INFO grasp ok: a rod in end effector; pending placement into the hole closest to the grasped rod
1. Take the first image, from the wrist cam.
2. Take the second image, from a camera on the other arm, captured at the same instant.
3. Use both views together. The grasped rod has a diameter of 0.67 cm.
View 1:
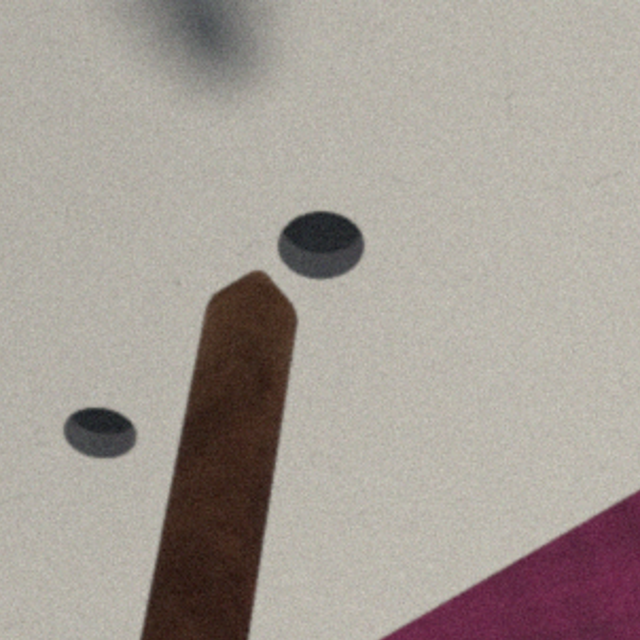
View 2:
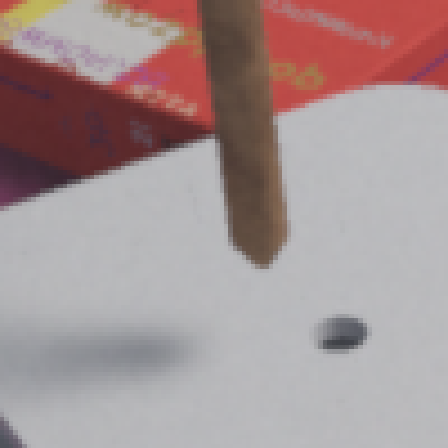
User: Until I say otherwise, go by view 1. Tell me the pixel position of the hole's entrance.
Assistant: [320, 246]
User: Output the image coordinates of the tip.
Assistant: [257, 280]
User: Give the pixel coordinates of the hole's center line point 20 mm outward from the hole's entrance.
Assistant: [308, 432]
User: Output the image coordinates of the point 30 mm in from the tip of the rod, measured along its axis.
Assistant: [200, 606]
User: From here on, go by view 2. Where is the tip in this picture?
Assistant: [263, 264]
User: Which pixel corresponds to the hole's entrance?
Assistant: [339, 333]
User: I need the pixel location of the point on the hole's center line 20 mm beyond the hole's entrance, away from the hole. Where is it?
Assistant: [329, 191]
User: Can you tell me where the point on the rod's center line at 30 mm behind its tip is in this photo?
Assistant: [234, 39]
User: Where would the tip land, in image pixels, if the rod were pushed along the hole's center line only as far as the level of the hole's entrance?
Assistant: [270, 346]
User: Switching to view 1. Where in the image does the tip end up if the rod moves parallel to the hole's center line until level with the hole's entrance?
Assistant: [268, 173]
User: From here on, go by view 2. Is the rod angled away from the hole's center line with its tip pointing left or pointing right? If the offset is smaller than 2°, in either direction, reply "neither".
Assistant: neither
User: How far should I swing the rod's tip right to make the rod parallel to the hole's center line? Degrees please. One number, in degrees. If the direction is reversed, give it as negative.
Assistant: -2
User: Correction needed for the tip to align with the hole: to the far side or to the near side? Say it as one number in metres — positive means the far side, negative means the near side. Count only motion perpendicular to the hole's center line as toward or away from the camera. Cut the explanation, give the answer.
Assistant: 0.0013
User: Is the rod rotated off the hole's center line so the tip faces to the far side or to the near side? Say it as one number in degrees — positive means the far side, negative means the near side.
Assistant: 3
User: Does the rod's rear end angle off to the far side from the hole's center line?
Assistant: No
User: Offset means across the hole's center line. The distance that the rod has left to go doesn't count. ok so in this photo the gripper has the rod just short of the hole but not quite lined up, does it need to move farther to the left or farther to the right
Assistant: farther to the right
